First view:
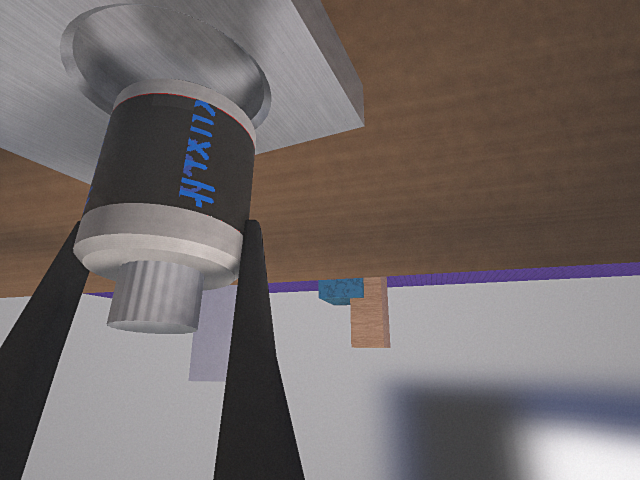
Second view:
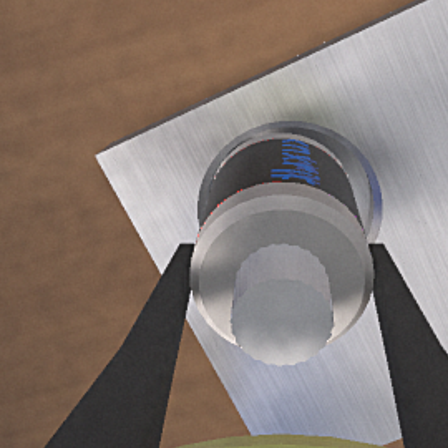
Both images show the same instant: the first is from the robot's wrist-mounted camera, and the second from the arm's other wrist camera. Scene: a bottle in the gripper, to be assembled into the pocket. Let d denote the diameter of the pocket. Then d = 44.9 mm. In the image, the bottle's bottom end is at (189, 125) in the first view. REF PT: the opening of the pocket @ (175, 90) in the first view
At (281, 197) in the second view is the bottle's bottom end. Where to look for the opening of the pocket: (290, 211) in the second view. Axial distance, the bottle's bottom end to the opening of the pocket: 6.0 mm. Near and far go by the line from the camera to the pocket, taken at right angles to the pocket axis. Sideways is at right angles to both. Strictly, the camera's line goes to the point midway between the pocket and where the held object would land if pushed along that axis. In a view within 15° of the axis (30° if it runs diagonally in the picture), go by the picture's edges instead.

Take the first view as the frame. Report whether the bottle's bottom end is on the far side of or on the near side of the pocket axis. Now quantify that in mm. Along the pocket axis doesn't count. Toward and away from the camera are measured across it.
far side, 4.5 mm
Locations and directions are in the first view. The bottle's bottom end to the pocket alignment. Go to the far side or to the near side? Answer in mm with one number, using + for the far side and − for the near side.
-4.5
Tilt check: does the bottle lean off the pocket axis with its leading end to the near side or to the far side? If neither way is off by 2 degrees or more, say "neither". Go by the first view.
far side
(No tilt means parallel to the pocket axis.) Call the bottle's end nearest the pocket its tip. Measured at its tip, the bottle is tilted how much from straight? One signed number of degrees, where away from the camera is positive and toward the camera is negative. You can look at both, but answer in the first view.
+4.9°
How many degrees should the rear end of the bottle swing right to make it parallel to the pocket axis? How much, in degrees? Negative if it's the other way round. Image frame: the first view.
2.4
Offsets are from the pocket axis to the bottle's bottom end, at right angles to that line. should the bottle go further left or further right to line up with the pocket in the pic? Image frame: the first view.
further left
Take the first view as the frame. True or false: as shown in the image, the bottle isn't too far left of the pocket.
True
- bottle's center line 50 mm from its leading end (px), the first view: (156, 312)
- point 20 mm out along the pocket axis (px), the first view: (165, 160)
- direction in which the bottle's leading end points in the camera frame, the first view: [0.00, -0.92, 0.38]
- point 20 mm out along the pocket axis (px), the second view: (291, 240)
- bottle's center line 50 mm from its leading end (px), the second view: (282, 312)
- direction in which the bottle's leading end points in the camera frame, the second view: [0.00, -0.35, 0.94]
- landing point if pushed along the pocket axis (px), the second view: (281, 190)
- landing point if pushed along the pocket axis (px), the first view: (192, 105)
